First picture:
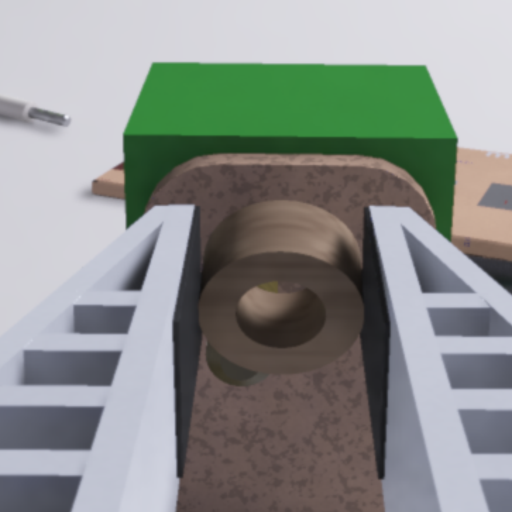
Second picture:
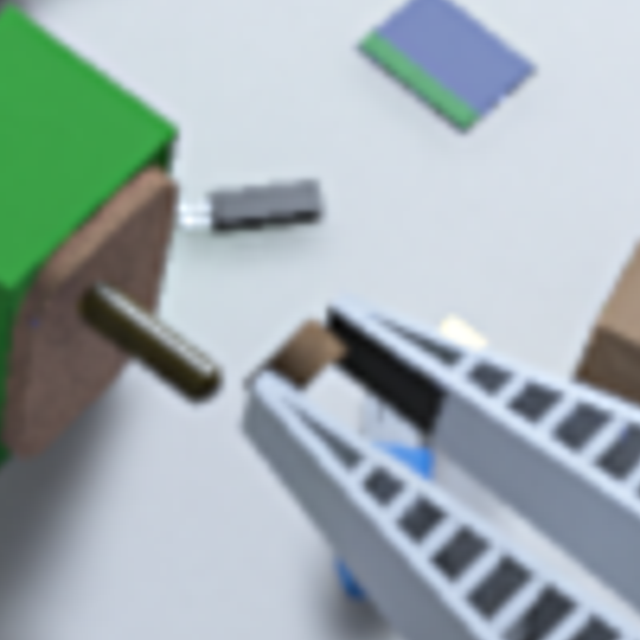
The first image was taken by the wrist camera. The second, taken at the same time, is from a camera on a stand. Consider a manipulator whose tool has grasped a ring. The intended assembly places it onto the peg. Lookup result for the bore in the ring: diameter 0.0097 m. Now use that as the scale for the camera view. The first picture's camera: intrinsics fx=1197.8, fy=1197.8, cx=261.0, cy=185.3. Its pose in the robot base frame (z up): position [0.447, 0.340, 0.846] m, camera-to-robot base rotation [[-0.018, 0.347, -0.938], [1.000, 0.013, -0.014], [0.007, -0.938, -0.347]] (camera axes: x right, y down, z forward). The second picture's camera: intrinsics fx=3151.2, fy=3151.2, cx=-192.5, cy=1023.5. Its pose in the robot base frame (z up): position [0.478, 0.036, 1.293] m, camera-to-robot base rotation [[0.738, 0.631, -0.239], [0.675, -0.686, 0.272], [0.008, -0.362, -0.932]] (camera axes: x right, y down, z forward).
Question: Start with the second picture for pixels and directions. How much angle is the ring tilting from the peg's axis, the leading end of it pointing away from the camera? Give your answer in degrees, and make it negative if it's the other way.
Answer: -14
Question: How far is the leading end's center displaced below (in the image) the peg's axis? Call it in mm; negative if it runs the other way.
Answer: -13
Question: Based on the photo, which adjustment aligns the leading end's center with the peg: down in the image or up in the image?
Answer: Down
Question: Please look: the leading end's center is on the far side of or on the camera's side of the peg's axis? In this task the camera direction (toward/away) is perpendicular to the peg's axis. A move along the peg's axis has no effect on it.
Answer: Camera's side
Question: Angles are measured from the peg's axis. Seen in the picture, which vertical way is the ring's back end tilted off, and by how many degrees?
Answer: Down, 9°
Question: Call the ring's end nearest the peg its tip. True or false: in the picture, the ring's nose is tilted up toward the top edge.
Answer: True
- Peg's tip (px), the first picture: (240, 362)
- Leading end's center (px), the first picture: (282, 261)
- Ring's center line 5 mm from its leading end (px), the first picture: (281, 290)
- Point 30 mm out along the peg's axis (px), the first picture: (230, 507)
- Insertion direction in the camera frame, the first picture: [0.02, -0.35, 0.94]
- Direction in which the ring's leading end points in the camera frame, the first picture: [0.03, -0.59, 0.80]
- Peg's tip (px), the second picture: (214, 392)
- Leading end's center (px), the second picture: (277, 350)
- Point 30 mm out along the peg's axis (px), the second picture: (336, 484)
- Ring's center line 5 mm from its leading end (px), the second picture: (296, 369)
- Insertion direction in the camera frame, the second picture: [-0.74, -0.63, 0.24]
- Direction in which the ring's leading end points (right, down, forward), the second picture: [-0.70, -0.71, -0.03]
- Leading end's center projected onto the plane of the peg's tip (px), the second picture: (243, 324)
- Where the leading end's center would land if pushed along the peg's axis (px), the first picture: (282, 233)
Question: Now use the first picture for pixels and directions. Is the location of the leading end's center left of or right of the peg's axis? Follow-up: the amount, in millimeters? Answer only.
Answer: 4 mm right
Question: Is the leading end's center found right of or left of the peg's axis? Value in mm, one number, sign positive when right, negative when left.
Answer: +4
